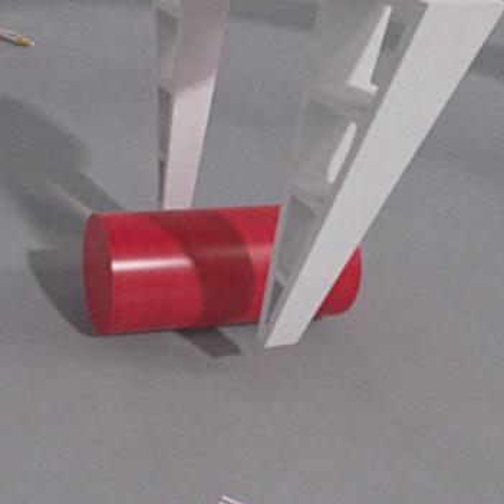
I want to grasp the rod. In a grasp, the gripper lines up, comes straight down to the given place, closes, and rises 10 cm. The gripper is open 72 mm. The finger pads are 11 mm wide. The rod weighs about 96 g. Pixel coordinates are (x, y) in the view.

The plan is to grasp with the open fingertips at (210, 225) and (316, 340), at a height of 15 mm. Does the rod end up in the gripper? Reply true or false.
true
